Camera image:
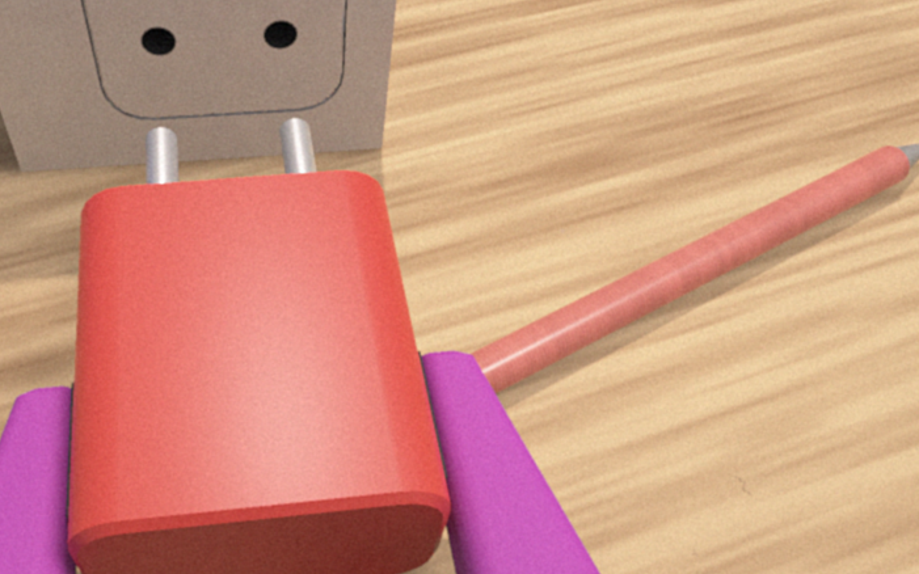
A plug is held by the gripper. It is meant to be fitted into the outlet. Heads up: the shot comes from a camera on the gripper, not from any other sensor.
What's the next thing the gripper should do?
It's lined up and straight, so guide it straight in.
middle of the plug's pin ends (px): (228, 132)
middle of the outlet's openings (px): (219, 38)
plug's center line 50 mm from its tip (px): (255, 440)
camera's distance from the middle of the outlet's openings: 15.2 cm
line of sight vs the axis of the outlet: 38 deg
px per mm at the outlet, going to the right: 6.4
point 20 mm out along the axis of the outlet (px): (226, 126)
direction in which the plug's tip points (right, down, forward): [-0.12, -0.82, 0.57]
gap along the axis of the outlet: 21 mm
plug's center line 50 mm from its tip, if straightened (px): (251, 441)
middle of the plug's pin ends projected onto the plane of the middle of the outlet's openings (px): (220, 38)
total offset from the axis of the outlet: 0 mm
